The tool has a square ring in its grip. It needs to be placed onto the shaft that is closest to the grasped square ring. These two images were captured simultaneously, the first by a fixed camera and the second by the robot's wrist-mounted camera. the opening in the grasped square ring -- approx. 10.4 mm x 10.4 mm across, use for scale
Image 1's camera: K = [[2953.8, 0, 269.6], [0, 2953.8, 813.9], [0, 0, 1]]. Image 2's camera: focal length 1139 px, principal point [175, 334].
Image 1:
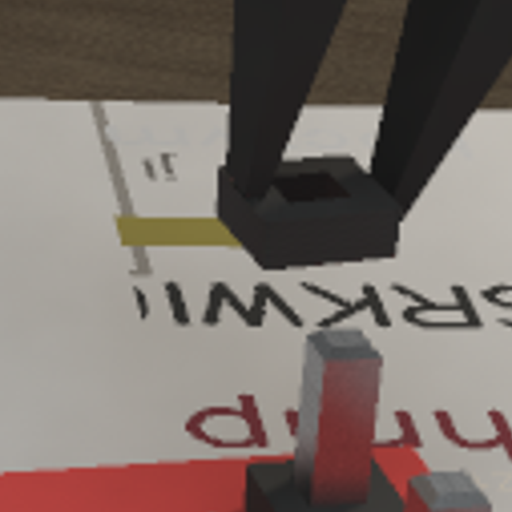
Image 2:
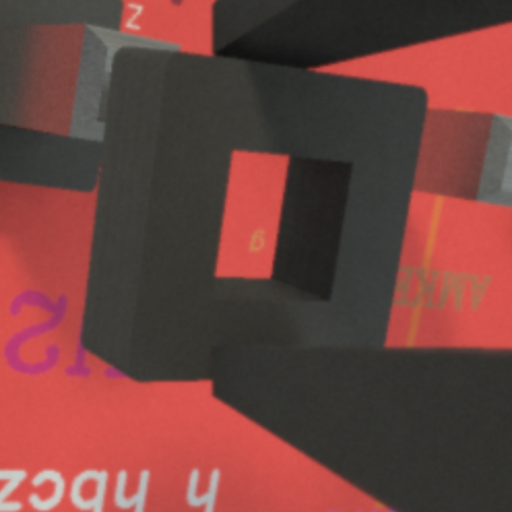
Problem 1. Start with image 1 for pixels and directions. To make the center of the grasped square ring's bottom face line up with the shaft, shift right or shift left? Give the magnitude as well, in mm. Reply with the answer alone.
right, 7.8 mm
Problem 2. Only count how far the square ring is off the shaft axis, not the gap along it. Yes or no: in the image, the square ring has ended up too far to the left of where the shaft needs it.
Yes
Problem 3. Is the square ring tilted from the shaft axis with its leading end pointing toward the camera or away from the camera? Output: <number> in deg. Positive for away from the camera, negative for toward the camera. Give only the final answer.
1
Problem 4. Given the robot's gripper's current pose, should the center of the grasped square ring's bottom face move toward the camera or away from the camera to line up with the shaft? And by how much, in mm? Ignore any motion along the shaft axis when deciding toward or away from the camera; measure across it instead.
away, 3.1 mm
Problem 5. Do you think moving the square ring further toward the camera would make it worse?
Yes
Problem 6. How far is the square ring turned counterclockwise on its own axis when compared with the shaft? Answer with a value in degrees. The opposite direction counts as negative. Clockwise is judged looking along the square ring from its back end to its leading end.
3
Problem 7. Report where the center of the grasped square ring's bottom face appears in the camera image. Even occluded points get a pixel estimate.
[305, 236]
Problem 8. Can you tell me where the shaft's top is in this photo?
[345, 337]
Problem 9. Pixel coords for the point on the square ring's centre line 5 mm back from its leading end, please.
[307, 206]
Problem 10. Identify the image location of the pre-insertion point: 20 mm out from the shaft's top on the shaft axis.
[357, 219]
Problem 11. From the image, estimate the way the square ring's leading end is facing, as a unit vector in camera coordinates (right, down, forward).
[-0.05, 0.83, 0.56]
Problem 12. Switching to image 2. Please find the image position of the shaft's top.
[134, 90]
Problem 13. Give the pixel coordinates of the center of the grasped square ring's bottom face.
[224, 210]
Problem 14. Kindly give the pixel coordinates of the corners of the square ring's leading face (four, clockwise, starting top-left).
[112, 43], [362, 79], [318, 349], [77, 351]
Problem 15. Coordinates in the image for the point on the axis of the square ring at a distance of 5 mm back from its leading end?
[260, 221]
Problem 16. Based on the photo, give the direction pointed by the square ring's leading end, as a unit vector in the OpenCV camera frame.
[-0.48, -0.26, 0.84]
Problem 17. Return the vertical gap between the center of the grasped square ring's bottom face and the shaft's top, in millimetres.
17.7 mm
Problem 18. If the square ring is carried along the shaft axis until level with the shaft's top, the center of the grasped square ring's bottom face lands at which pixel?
[122, 184]
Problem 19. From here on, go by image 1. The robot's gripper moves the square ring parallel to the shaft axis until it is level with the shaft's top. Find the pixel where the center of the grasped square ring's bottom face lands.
[295, 340]
